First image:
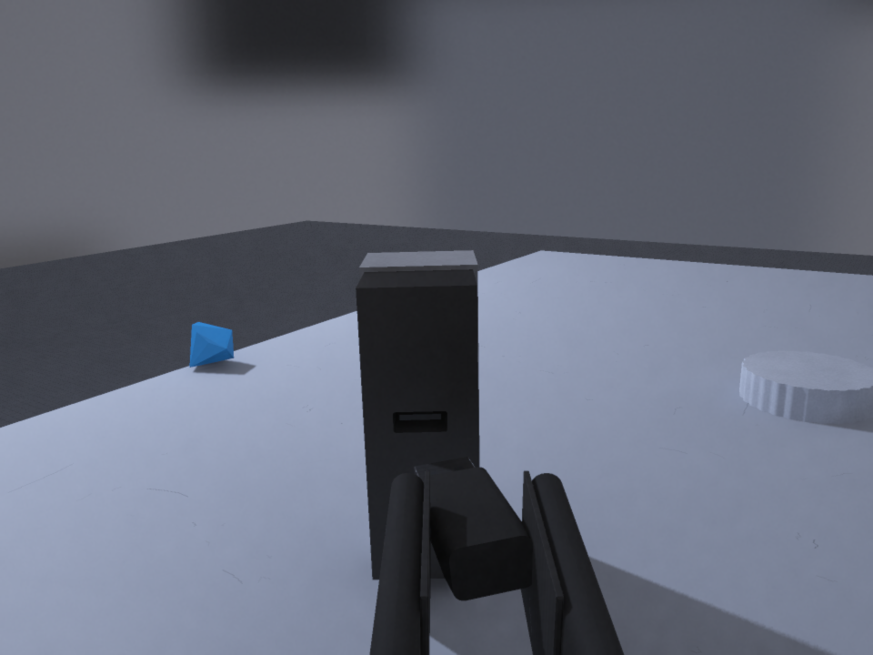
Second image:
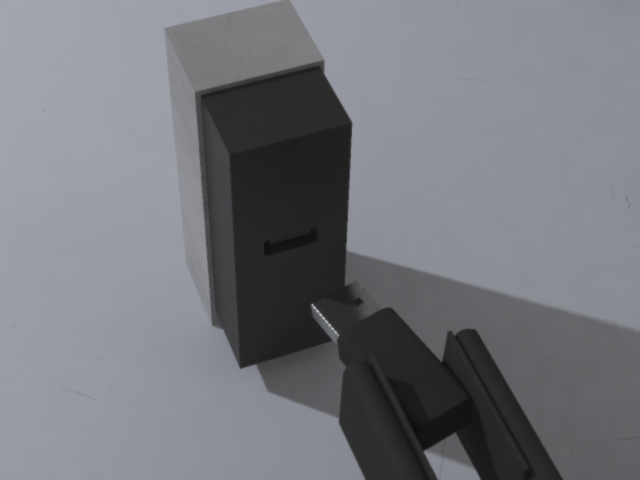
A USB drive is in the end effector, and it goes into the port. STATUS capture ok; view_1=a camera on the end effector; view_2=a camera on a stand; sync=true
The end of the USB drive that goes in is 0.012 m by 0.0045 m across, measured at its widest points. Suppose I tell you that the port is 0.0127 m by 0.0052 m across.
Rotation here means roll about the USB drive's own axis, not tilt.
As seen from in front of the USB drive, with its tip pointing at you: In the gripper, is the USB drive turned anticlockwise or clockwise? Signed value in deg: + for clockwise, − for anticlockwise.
7
